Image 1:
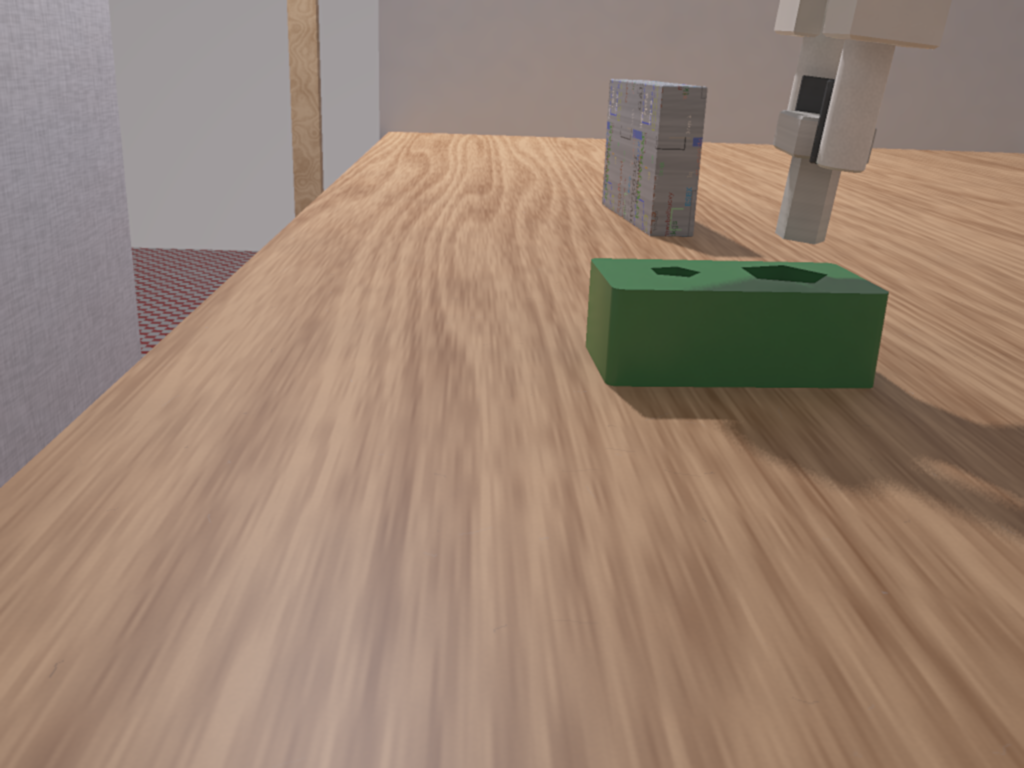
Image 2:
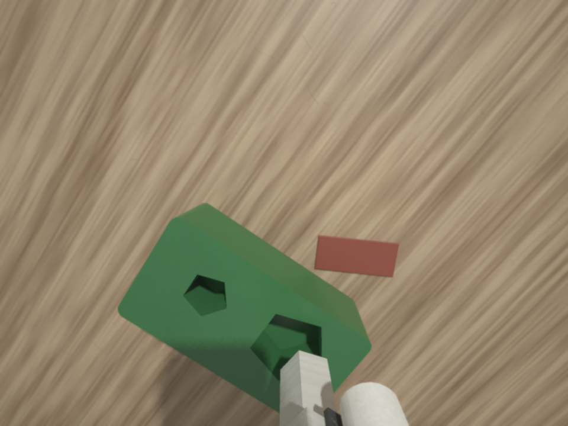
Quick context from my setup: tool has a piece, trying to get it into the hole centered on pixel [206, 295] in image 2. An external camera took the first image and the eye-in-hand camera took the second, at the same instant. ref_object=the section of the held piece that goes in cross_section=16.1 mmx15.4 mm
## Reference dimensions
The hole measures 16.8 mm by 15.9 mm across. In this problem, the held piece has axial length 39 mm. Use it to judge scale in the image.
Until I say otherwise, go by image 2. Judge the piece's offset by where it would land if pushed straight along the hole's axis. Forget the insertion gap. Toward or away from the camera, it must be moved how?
Toward the camera
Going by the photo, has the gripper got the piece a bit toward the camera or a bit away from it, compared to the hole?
A bit away from the camera, 11.8 mm.
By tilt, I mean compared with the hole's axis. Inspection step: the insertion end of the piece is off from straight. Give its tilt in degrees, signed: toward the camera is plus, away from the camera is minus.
4°
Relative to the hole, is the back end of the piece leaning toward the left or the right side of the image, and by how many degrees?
Toward the right side, 3 degrees
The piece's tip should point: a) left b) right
b
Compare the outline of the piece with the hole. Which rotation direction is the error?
Clockwise
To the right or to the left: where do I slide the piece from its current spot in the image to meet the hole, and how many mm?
To the left, 40.0 mm
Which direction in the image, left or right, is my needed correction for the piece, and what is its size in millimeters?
Left, 40.0 mm
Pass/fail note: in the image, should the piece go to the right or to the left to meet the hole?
To the left
